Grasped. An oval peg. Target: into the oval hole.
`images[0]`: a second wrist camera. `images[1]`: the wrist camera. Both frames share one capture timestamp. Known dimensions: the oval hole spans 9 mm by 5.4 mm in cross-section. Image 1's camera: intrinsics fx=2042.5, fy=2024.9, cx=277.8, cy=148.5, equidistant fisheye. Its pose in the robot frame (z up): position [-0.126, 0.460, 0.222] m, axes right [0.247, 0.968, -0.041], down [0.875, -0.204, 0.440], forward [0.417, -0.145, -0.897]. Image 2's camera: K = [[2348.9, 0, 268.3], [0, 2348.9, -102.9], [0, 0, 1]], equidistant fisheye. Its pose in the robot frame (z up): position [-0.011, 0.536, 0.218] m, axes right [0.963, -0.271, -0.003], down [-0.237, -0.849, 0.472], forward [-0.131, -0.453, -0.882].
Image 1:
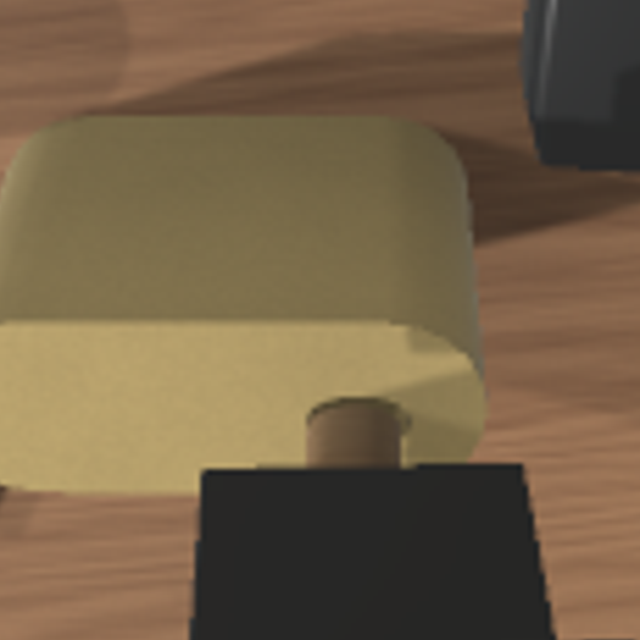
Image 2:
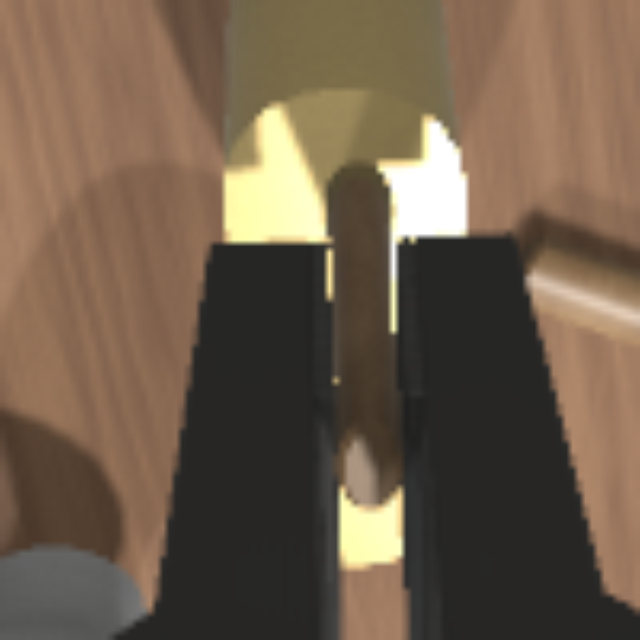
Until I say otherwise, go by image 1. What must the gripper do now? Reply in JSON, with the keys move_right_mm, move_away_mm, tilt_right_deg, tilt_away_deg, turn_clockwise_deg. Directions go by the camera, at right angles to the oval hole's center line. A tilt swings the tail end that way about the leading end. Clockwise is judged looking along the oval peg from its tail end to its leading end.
{"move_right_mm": 0.4, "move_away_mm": 0.0, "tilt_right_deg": 0, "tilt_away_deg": 0, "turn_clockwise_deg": 0}
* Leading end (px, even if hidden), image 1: (354, 423)
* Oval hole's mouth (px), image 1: (358, 422)
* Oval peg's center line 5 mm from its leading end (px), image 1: (353, 456)
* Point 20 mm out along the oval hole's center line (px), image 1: (356, 566)
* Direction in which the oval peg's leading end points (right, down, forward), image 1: [0.04, -0.44, 0.90]
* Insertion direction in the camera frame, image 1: [0.04, -0.44, 0.90]
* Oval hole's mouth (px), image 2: (358, 211)
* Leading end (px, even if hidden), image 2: (359, 216)
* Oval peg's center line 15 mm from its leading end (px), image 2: (364, 344)
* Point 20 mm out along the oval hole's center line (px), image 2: (367, 386)
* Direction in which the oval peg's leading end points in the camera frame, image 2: [0.01, -0.47, 0.88]
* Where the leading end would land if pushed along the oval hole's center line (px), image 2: (359, 215)
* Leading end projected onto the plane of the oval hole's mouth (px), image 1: (354, 422)
